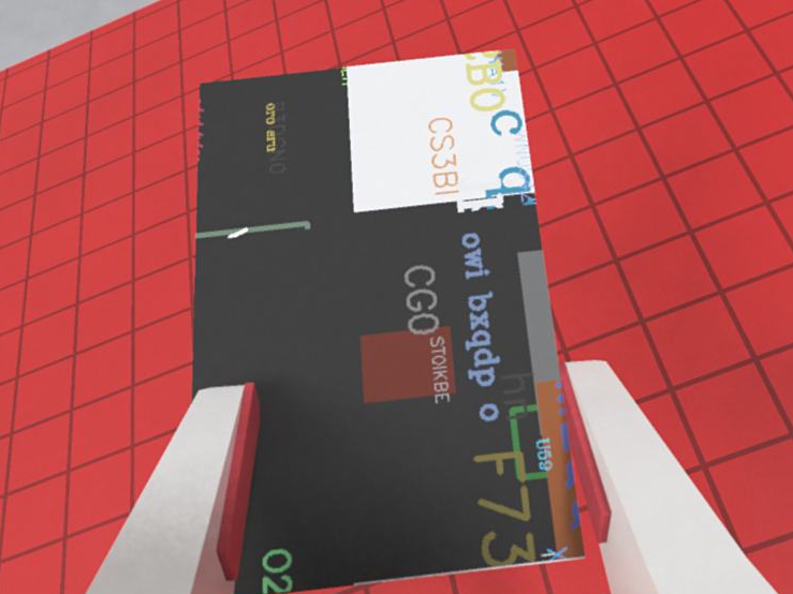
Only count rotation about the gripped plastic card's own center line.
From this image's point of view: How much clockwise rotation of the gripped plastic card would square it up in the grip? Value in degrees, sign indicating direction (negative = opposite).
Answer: 7
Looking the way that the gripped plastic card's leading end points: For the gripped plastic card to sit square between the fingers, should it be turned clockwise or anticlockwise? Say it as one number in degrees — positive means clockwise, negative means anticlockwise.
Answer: 7
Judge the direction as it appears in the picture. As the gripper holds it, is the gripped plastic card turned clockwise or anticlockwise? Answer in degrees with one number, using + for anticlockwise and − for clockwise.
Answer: 7
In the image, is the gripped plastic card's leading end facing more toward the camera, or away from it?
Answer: away
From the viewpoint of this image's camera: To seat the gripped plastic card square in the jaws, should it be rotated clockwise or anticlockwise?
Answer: clockwise
